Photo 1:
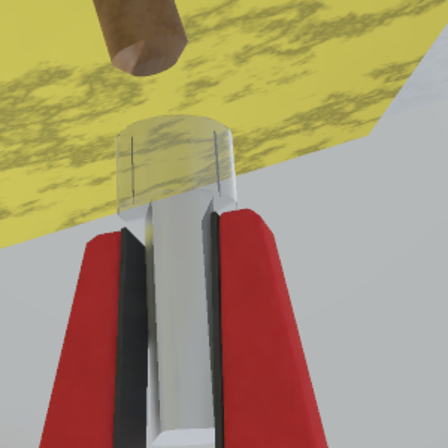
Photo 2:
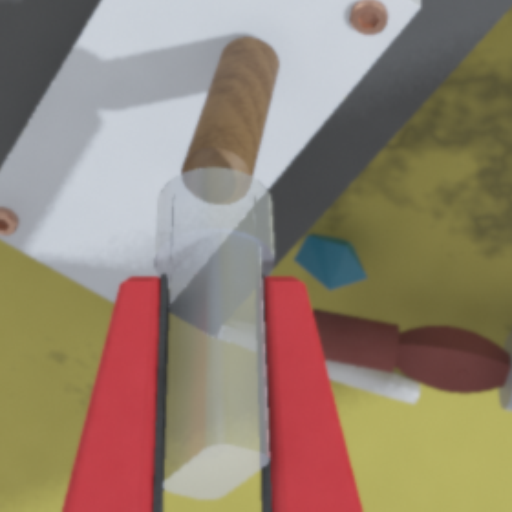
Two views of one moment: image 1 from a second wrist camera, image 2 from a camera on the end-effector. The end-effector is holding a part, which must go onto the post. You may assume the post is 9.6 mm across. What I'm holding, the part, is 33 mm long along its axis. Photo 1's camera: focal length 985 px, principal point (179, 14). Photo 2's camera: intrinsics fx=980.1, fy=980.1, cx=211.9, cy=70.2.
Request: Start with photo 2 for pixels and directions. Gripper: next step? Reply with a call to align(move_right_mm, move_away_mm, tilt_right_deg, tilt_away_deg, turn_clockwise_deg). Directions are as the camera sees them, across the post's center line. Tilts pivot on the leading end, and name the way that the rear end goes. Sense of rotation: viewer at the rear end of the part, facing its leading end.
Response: align(-0.7, 4.0, -13, -11, 0)
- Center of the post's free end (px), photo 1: (154, 66)
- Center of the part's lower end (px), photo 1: (173, 137)
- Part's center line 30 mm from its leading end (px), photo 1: (187, 401)
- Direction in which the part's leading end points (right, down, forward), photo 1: [-0.05, -0.86, 0.50]
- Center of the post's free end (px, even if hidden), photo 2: (213, 185)
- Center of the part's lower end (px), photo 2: (214, 202)
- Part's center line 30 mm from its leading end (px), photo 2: (214, 439)
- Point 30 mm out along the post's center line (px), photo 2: (162, 358)
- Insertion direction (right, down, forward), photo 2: [0.18, -0.51, 0.84]
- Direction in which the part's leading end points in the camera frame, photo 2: [0.00, -0.70, 0.71]
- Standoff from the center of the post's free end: 7.9 mm
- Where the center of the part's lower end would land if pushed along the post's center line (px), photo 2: (225, 164)
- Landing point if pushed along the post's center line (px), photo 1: (154, 77)

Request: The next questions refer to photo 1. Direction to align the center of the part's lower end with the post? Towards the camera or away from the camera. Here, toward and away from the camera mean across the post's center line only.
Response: Towards

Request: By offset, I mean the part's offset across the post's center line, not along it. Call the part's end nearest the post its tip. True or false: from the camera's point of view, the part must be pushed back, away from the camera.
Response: False
